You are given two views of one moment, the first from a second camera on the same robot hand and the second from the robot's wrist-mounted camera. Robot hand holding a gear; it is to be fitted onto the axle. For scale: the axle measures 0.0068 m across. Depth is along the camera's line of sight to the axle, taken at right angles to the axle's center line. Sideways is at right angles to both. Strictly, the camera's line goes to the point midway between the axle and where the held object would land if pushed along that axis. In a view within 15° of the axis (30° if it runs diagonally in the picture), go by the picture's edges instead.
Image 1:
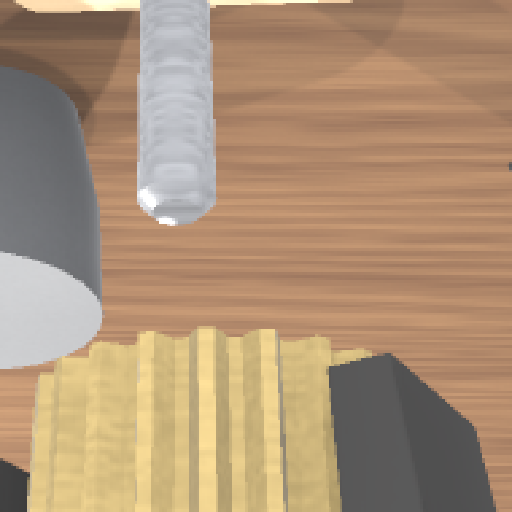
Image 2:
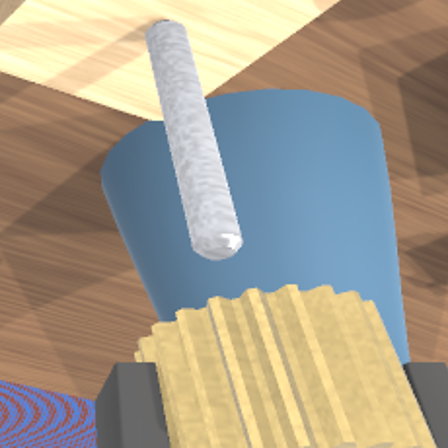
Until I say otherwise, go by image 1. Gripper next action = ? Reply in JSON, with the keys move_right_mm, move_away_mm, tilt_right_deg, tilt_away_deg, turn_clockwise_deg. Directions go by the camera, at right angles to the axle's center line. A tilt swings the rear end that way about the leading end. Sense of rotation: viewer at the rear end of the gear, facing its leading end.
{"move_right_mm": -3.2, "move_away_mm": -4.6, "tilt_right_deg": 1, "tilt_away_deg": -4, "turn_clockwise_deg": 0}
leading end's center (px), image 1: (219, 394)
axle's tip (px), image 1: (176, 212)
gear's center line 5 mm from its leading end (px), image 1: (220, 461)
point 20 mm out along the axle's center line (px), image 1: (179, 457)
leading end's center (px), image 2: (253, 338)
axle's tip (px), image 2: (219, 253)
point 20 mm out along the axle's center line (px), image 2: (257, 406)
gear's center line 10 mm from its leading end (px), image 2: (281, 423)
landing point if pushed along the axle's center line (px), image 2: (227, 235)
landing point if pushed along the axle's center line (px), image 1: (214, 238)
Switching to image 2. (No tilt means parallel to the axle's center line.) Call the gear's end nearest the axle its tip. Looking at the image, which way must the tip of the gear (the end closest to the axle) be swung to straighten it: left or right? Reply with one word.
right
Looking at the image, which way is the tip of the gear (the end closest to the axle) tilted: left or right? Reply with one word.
left
